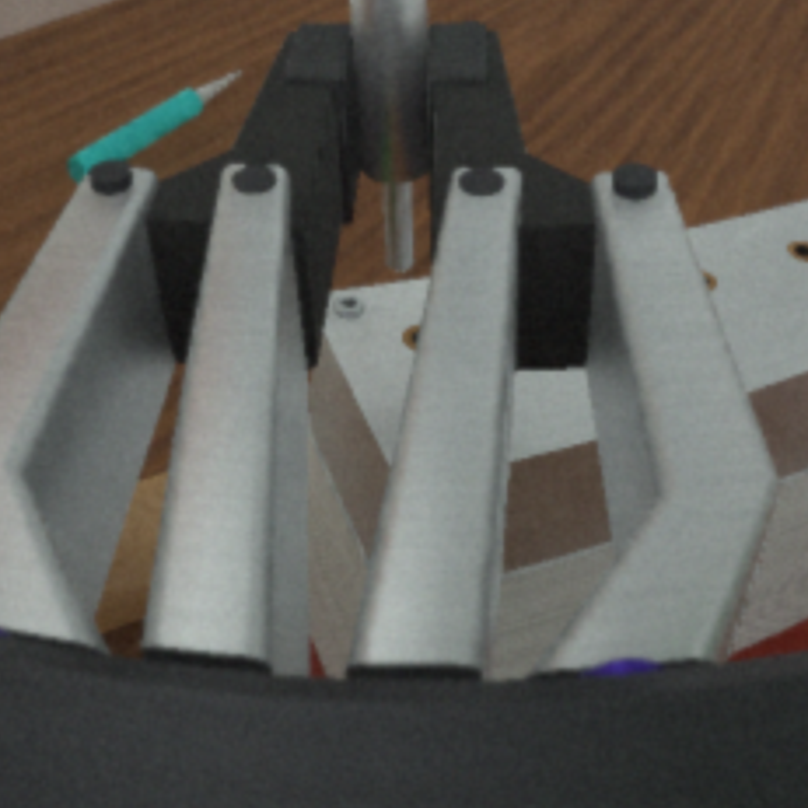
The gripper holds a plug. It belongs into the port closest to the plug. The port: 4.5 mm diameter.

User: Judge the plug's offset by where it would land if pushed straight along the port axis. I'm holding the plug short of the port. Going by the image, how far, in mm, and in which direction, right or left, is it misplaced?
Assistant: 4.9 mm, left
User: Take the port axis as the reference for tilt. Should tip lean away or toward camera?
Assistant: toward
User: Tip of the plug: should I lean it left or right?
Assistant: Left.
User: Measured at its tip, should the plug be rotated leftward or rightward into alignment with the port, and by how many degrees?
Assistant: Leftward, 6.0°
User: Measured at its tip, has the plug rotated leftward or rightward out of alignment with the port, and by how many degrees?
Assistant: Rightward, 6.0°
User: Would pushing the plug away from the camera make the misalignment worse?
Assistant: No
